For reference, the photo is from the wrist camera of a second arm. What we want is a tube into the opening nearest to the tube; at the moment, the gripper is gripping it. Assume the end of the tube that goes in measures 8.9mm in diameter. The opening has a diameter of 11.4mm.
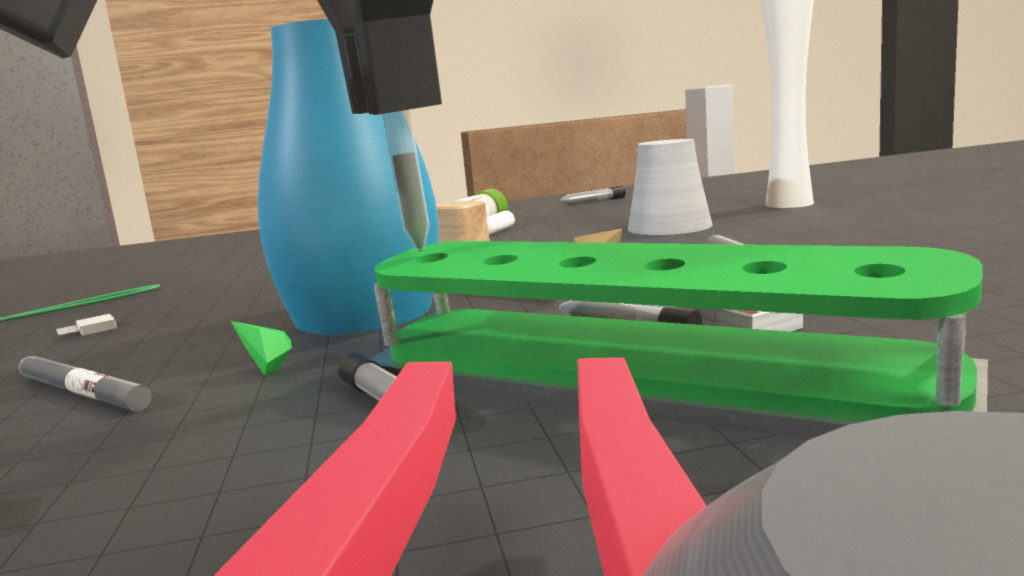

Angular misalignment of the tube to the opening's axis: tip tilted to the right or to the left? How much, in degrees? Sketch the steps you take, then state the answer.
Tip at (420, 250)
30 mm back along its center line: (404, 163)
If it were straight, that would be at (405, 163)
The difference has a component of 0.5 px to the left
At about 3.03 px/mm, that's 0.5 / 3.03 = 0.2 mm
Its rear end leans asin(0.2 / 30) = 0° that way
Final answer: 0°
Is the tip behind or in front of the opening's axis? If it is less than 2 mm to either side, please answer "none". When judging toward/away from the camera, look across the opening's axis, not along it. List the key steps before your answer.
Tip at (420, 250), opening at (431, 257)
Gap along the axis ≈ 2.0 mm
Pushed straight in, it lands at (421, 255)
Its miss has a component of 3.6 px away from the viewer
Scale that way ≈ 0.7 px/mm
Offset = 3.6 / 0.7 = 5.1 mm
Final answer: behind
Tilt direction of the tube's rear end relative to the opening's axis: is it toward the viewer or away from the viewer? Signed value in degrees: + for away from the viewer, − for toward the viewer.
1
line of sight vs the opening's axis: 76°
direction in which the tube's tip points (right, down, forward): [0.14, 0.95, 0.27]
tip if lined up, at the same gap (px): (431, 252)
